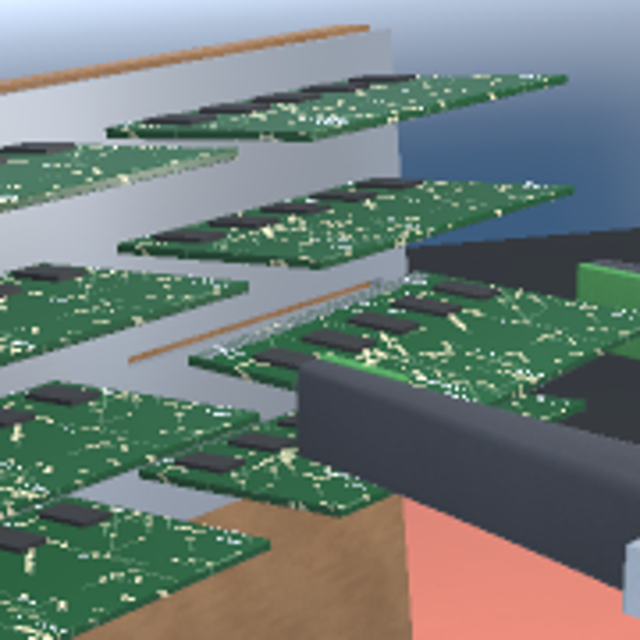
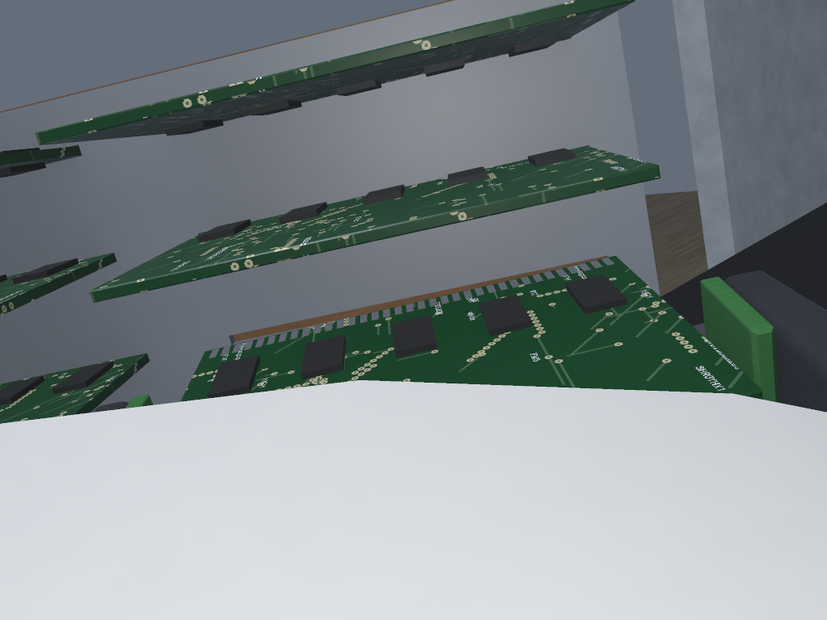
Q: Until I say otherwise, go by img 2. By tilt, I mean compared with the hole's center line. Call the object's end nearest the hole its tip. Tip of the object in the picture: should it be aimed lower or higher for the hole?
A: lower
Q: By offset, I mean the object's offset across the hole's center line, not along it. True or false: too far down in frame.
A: False
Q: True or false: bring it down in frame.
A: True
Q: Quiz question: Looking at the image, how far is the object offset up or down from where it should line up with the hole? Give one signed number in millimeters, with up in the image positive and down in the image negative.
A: +2 mm
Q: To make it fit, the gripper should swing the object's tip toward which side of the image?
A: Right
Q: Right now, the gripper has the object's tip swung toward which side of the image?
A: Left
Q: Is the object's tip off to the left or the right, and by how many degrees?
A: The left, 6°
